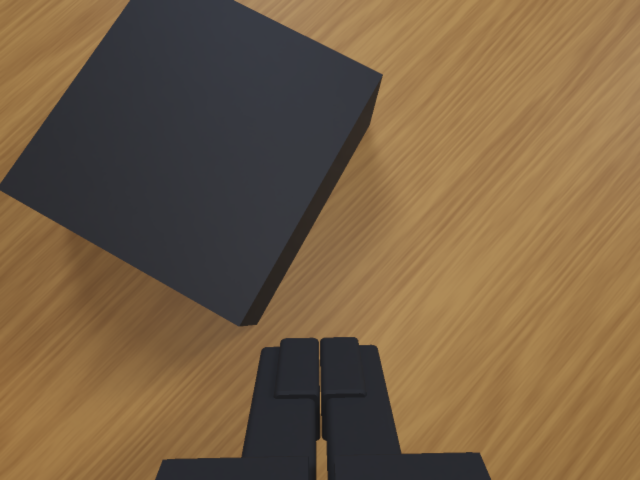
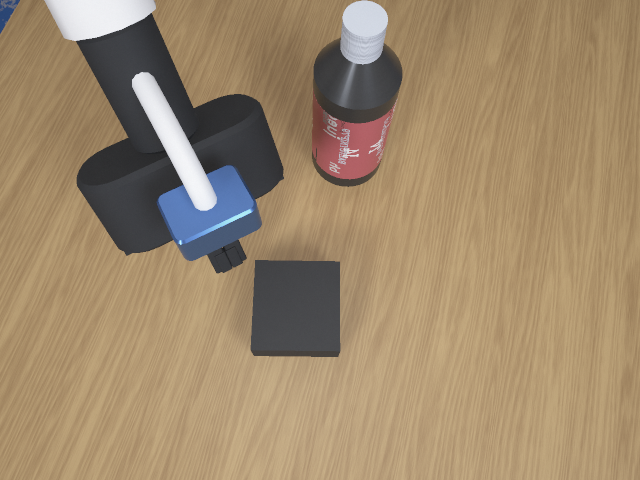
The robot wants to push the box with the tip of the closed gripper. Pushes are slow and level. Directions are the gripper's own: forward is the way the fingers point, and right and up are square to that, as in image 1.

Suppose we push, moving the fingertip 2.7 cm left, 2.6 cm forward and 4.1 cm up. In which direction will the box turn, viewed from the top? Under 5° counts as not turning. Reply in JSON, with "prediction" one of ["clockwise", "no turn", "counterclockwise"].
{"prediction": "clockwise"}

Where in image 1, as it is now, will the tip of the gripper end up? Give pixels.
(209, 162)
